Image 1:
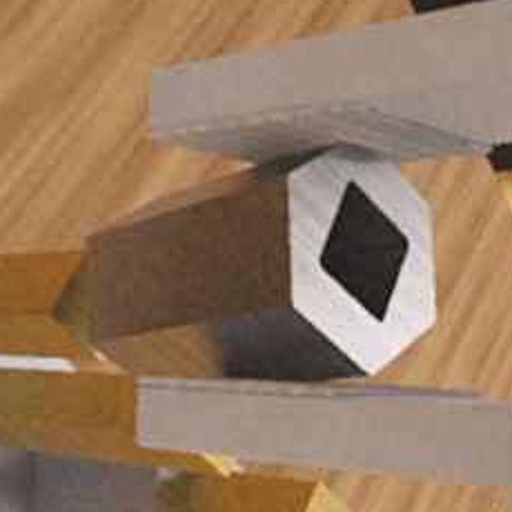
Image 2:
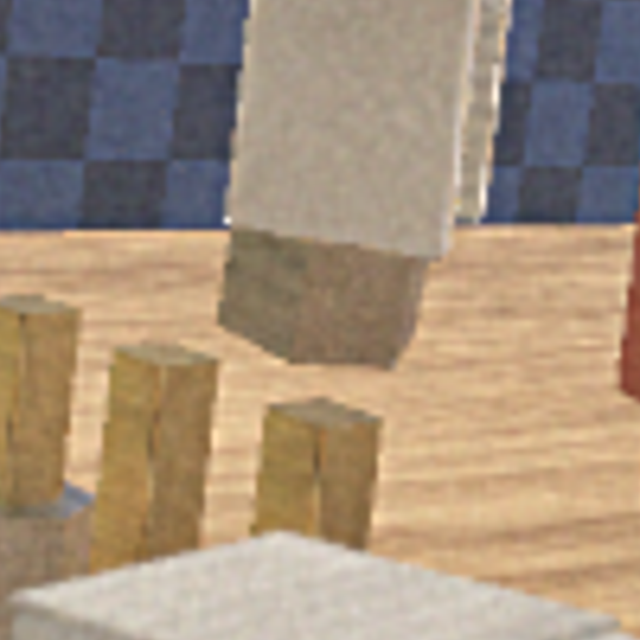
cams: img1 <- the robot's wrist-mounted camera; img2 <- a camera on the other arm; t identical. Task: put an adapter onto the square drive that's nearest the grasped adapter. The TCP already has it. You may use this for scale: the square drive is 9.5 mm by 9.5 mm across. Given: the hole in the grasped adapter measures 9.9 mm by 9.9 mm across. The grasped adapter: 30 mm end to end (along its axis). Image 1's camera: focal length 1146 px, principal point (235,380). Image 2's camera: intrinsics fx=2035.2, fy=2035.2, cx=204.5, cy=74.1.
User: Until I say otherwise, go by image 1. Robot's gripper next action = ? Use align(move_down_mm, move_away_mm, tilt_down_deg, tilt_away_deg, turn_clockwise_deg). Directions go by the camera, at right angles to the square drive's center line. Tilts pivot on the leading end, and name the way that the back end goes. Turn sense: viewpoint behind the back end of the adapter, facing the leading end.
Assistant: align(0.7, -1.8, 8, 4, 2)
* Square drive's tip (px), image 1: (95,305)
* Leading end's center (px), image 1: (158,298)
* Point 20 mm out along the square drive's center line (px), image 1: (222,304)
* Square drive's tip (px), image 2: (324,411)
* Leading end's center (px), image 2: (316,332)
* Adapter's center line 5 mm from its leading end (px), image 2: (323,288)
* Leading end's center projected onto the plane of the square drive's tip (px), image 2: (306,410)
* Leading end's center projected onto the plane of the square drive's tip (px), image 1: (107,299)
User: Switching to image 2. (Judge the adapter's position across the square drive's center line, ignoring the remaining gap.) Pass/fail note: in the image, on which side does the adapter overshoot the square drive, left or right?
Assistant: Left
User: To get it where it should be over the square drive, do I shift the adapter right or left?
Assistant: right
